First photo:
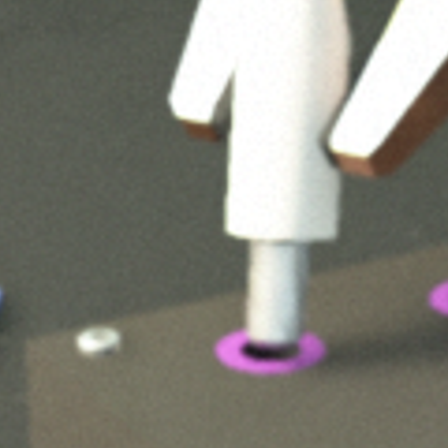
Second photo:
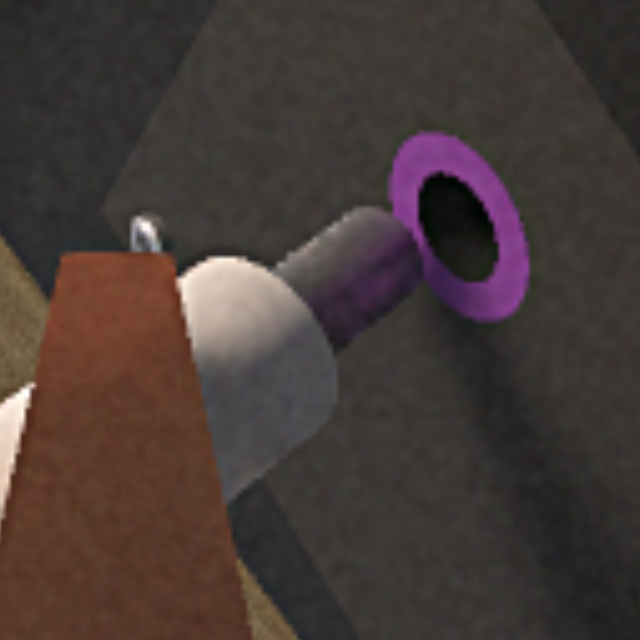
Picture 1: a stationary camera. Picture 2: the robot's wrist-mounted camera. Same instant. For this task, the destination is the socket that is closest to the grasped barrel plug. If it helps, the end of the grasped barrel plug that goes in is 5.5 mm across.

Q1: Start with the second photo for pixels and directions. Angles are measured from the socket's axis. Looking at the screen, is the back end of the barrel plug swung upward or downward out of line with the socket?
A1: downward

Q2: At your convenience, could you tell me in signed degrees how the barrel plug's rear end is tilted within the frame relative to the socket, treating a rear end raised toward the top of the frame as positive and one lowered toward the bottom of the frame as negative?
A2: -8°

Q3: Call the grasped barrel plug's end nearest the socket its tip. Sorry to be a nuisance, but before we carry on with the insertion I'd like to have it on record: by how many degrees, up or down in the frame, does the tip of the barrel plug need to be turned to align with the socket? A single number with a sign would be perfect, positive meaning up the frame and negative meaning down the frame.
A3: -8°

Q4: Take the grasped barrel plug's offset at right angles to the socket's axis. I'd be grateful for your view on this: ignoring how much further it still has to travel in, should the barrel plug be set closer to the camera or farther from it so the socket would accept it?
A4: closer

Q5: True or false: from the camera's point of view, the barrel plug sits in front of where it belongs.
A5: False

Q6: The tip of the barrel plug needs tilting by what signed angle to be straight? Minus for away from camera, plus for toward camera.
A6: +11°

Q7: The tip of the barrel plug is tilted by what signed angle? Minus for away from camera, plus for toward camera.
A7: -11°

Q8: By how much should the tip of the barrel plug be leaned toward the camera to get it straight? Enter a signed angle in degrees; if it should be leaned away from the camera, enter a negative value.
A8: 11°
